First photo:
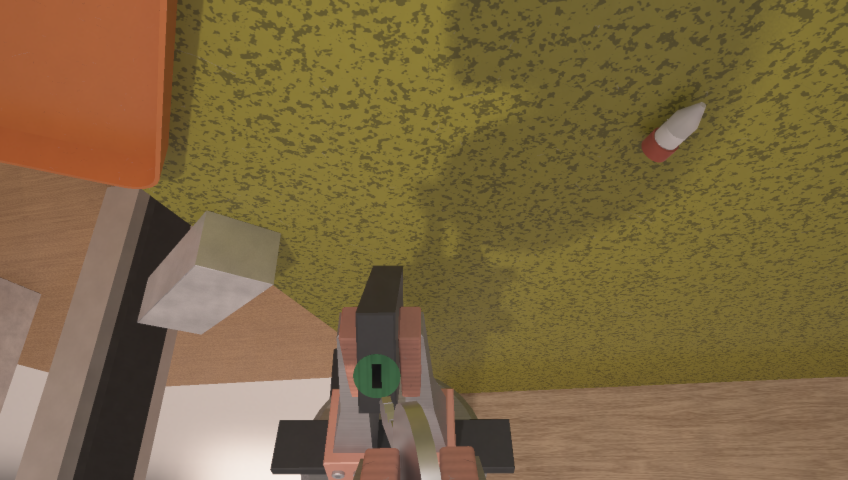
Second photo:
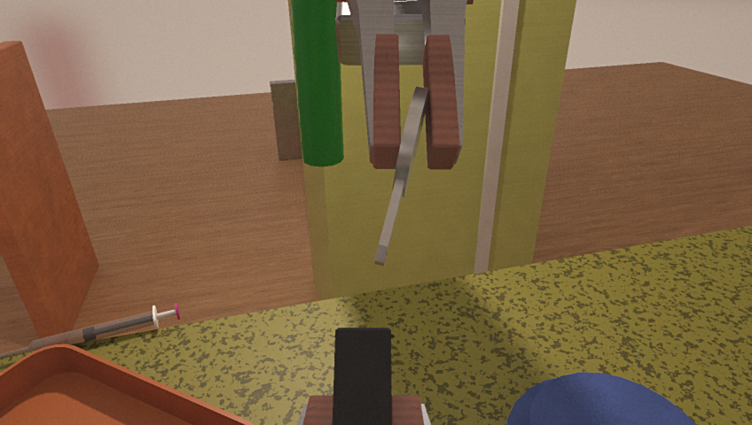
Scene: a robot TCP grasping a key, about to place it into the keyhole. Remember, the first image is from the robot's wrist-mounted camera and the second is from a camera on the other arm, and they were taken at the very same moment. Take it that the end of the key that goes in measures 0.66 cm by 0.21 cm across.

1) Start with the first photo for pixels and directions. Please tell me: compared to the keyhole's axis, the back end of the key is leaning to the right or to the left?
right

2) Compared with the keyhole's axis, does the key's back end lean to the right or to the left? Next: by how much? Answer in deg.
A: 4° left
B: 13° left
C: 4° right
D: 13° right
D

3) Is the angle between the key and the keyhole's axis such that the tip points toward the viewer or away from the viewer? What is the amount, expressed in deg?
7° away

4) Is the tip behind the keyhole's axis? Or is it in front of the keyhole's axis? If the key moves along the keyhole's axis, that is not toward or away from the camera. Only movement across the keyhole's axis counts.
in front

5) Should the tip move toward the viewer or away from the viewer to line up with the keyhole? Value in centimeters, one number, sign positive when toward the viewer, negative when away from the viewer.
-0.09

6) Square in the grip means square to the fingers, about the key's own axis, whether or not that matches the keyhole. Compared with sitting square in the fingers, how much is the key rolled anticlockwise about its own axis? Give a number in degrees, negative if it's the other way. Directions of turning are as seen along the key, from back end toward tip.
0
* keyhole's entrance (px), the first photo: (376,376)
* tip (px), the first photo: (384,404)
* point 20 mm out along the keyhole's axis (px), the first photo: (369,414)
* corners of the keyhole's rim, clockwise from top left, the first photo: (371,363), (381,363), (381,388), (372,388)
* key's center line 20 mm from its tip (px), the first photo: (400,445)
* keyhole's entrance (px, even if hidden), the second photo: (364,336)
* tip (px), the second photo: (379,263)
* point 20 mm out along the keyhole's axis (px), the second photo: (365,245)
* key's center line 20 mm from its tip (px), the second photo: (399,188)
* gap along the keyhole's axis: 1.60 cm
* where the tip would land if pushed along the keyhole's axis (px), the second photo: (379,336)
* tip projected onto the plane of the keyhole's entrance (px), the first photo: (388,375)

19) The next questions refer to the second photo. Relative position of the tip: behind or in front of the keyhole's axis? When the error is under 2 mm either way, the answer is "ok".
ok

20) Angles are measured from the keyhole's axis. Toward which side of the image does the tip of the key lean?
Left

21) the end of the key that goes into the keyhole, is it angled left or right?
left
